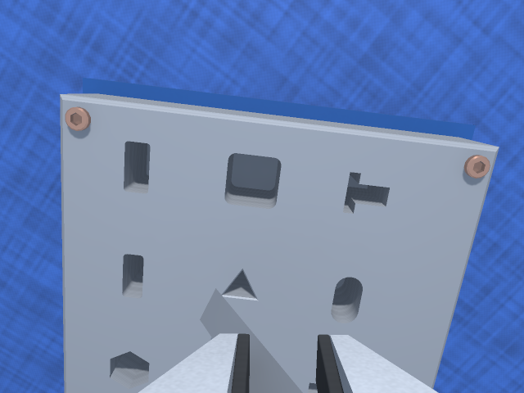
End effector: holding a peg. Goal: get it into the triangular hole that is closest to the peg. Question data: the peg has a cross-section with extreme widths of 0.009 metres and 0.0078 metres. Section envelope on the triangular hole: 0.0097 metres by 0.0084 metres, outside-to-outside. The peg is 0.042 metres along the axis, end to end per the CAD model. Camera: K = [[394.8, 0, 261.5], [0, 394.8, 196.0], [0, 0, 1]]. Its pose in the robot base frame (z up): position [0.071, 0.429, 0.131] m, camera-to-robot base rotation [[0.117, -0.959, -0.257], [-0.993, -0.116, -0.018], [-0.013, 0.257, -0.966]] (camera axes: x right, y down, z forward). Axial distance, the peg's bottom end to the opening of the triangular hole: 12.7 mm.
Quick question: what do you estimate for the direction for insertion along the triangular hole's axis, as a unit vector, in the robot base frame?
[0.00, 0.00, -1.00]
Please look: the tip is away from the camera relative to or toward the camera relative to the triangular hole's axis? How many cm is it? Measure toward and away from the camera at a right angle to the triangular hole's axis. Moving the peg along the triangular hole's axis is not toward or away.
0.09 cm toward
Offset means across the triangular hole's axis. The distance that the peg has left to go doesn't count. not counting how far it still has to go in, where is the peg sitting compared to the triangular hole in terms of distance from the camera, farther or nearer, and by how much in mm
nearer, 0.9 mm
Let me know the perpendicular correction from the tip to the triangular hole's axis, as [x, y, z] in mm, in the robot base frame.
[-1.3, -5.5, 0.0]
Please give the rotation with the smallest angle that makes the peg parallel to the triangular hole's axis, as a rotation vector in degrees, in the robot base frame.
[-31, 1, 0]
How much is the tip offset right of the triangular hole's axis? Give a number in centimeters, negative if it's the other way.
-0.56
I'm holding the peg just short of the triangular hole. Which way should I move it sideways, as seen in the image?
Right.
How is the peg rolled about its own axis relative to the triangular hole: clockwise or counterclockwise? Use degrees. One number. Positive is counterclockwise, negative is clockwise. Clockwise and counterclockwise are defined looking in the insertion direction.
7
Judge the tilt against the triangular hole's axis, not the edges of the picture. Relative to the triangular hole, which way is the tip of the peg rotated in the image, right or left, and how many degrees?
Left, 31 degrees
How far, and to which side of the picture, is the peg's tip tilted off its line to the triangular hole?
31° to the left
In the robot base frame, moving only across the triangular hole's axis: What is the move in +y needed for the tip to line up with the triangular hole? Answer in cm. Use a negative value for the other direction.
-0.55
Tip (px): (216, 305)
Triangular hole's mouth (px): (240, 288)
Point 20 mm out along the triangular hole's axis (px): (234, 329)
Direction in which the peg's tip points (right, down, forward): [-0.50, -0.30, 0.81]
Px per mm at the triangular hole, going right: 3.5
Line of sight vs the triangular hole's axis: 28°
